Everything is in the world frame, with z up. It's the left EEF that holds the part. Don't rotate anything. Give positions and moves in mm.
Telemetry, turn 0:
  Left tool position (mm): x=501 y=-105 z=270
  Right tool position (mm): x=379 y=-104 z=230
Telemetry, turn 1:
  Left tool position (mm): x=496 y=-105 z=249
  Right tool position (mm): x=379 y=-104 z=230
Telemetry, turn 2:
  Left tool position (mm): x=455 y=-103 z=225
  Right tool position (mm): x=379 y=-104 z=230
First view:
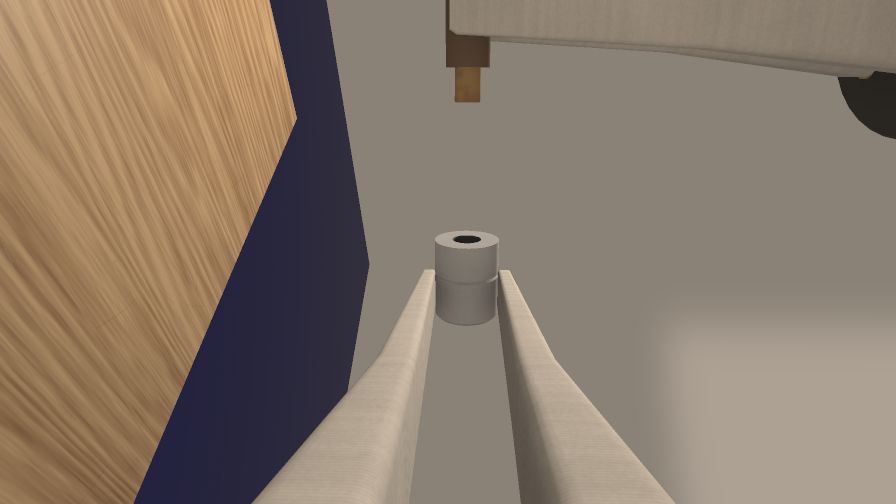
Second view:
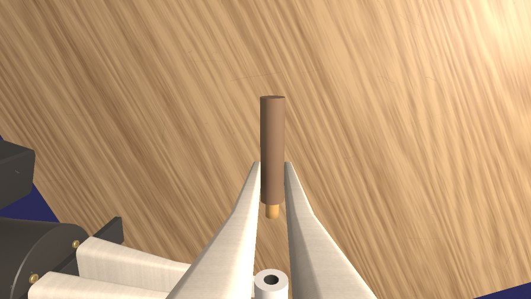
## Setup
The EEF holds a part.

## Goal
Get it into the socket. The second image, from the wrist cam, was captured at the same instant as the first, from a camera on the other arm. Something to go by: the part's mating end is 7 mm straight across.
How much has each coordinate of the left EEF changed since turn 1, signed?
x=-41 y=2 z=-24
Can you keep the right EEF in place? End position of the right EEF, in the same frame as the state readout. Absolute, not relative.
x=379 y=-104 z=230
